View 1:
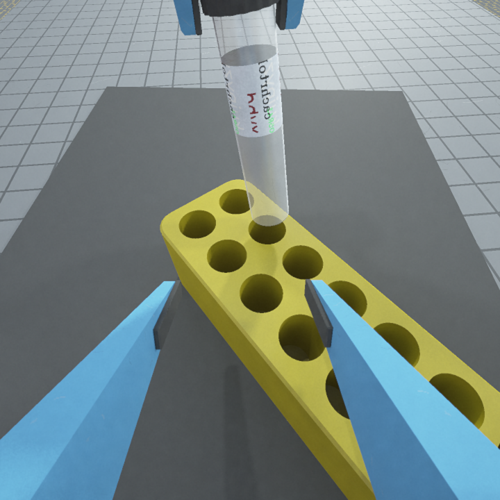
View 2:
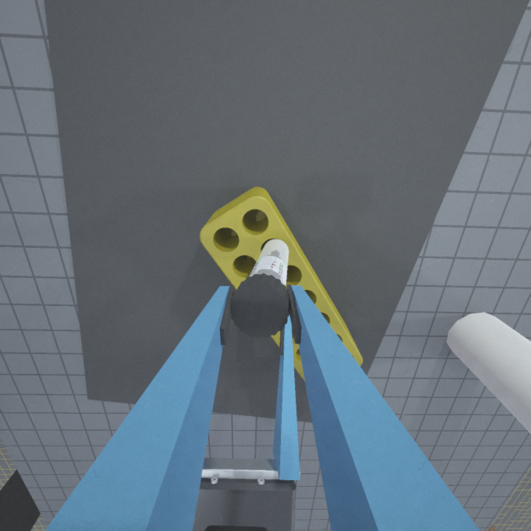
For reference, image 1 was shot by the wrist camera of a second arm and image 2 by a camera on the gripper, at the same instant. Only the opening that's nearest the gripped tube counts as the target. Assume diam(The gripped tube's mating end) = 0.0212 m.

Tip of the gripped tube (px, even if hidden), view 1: (270, 213)
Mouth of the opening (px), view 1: (267, 229)
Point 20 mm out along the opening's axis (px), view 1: (268, 205)
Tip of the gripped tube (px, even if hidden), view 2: (276, 251)
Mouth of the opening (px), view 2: (273, 250)
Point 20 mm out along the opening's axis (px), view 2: (274, 259)
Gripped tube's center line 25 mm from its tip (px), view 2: (273, 259)
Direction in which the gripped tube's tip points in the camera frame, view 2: [0.11, -0.27, 0.96]
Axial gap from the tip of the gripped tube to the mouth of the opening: 10.0 mm
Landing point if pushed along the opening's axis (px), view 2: (275, 247)
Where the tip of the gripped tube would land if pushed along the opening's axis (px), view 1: (269, 225)
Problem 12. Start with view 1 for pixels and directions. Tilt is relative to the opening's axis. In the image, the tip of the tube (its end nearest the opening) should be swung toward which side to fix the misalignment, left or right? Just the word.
left
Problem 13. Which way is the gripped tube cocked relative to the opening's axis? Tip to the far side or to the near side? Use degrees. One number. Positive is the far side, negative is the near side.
-5
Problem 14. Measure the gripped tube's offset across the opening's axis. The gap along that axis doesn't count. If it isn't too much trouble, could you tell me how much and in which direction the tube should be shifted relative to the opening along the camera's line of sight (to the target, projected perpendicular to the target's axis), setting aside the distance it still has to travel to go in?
3.2 mm toward the camera
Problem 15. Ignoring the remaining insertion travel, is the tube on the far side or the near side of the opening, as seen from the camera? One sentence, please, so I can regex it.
It is on the far side.
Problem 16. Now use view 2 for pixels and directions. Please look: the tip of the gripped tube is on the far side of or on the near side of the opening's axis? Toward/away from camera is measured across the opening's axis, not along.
Near side
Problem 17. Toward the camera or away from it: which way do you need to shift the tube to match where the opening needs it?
Away
